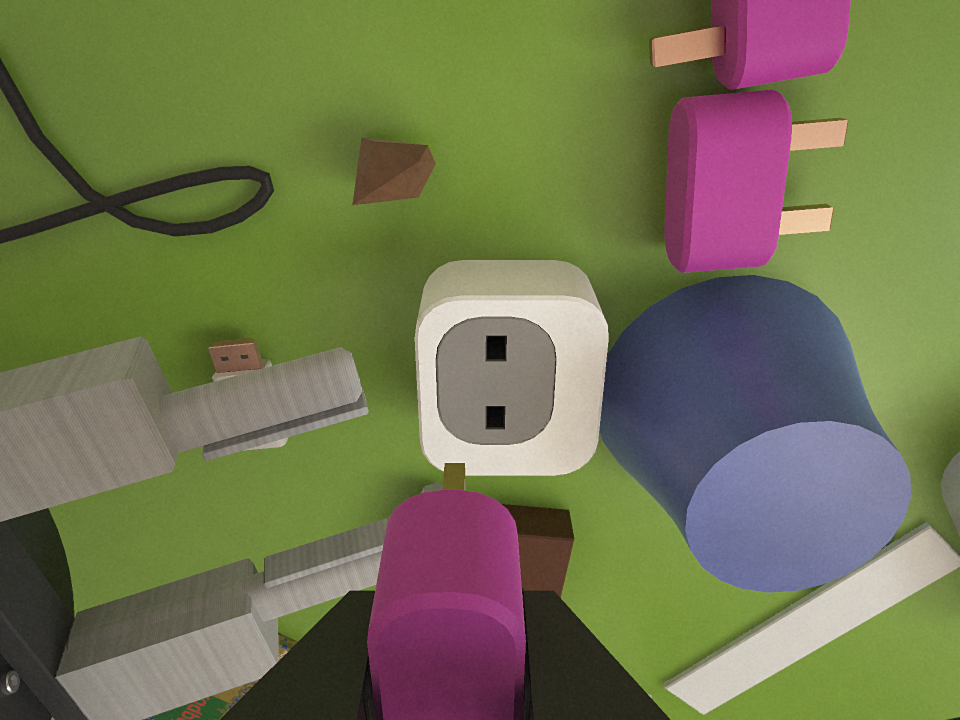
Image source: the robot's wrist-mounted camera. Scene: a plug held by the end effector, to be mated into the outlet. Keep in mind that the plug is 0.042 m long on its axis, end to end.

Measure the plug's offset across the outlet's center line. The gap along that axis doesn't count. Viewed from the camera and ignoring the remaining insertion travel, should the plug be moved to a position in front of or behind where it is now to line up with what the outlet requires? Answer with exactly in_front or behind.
in_front

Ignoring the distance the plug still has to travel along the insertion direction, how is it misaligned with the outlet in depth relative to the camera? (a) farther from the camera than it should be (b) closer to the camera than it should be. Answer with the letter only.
a

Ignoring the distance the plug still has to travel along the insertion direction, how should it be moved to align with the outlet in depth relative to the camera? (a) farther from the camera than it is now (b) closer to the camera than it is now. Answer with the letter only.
b

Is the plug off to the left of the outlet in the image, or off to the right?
It's off to the left.

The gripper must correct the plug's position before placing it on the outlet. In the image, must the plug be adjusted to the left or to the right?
To the right

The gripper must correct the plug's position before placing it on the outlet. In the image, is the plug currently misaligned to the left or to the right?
To the left
